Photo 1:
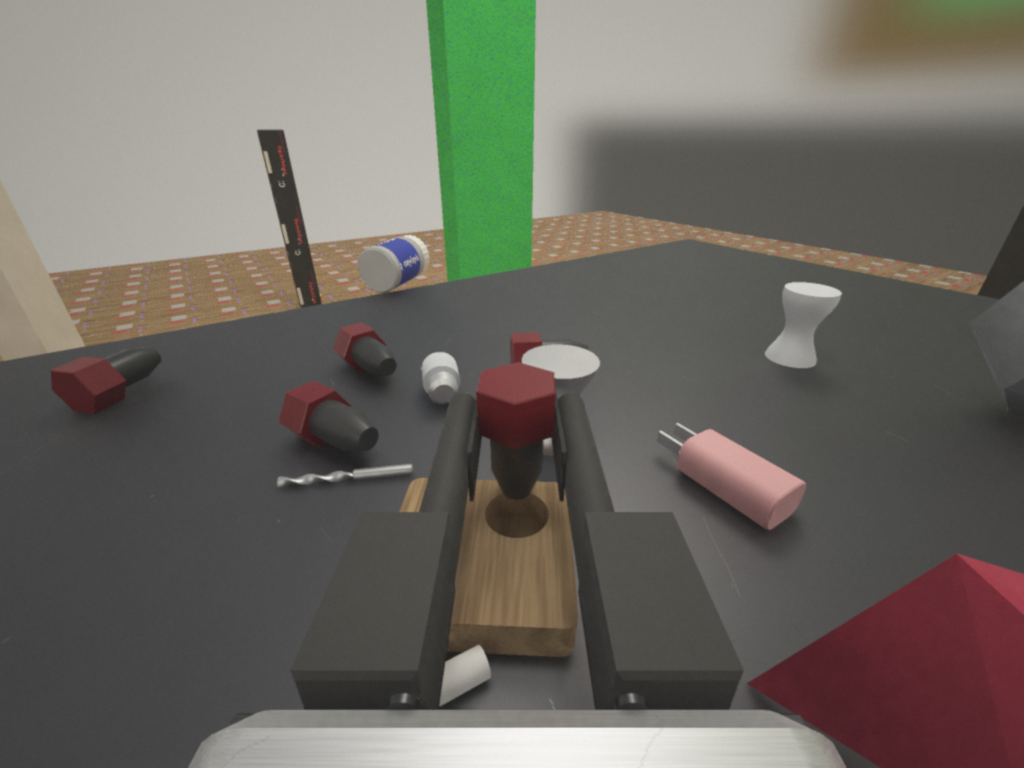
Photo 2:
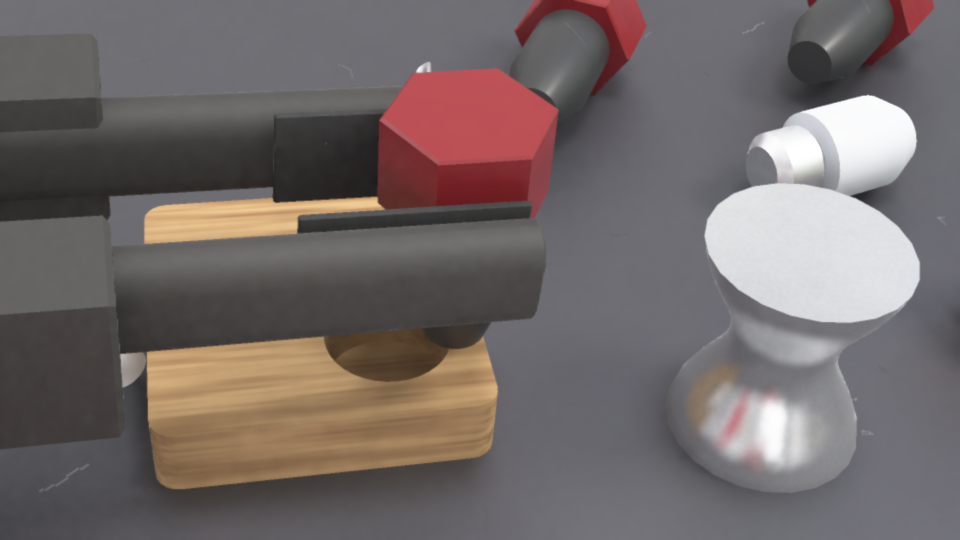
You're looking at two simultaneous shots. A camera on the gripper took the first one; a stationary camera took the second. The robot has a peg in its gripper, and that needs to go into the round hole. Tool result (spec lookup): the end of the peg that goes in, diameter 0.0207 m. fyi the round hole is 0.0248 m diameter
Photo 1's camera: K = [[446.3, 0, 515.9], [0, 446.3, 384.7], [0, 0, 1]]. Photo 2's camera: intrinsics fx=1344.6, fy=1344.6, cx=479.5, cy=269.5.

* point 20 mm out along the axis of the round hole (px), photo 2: (390, 258)
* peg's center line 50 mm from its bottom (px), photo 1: (516, 383)
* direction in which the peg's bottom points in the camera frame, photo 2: [-0.07, 0.75, 0.66]
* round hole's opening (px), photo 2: (387, 335)
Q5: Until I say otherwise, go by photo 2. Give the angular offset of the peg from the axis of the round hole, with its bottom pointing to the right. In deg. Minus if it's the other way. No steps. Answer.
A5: 0
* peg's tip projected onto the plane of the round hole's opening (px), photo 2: (453, 327)
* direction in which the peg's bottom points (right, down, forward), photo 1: [0.00, 0.87, 0.49]
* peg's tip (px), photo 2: (453, 327)
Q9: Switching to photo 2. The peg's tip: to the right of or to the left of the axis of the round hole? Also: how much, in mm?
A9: right, 12.8 mm
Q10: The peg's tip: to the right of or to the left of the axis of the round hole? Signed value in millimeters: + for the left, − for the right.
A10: -12.8
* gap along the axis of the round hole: 0.1 mm
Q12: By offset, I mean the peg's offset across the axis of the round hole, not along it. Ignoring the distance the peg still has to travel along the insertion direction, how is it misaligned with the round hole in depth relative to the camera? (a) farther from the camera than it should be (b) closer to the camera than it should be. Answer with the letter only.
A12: a
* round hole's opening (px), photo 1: (516, 513)
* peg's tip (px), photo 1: (516, 489)
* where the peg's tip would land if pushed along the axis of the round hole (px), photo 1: (516, 489)
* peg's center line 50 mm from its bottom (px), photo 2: (469, 118)
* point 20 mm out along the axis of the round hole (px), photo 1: (516, 473)
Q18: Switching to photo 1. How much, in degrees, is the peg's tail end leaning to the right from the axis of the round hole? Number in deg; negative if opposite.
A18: 0
